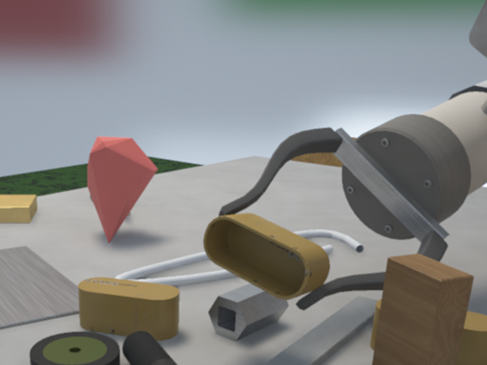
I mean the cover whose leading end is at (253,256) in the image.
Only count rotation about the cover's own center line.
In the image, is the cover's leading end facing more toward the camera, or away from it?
Toward
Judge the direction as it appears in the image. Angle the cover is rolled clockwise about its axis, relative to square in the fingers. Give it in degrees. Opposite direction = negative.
-22
